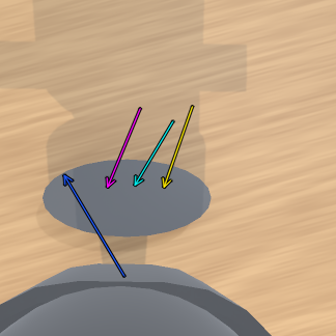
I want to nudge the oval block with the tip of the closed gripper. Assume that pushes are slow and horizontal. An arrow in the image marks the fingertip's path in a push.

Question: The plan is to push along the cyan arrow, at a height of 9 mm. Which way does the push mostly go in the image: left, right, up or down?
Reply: down

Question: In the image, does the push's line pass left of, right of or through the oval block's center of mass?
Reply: Through it

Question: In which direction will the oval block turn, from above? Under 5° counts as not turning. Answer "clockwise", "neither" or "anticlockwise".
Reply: neither
